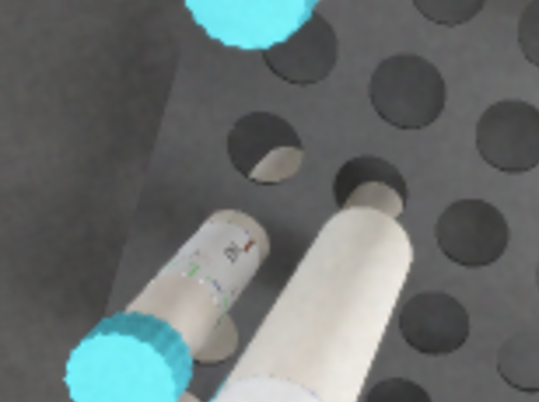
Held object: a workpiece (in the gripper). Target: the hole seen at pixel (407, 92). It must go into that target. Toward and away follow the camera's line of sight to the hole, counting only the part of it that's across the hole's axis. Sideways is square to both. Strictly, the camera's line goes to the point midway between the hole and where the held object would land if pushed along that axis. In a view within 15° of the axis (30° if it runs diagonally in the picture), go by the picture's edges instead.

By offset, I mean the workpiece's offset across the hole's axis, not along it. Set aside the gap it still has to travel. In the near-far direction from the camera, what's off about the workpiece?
It's too far from the camera.
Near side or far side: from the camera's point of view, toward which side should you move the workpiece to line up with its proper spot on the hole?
Near side
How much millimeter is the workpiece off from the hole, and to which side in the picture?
6.6 mm to the right
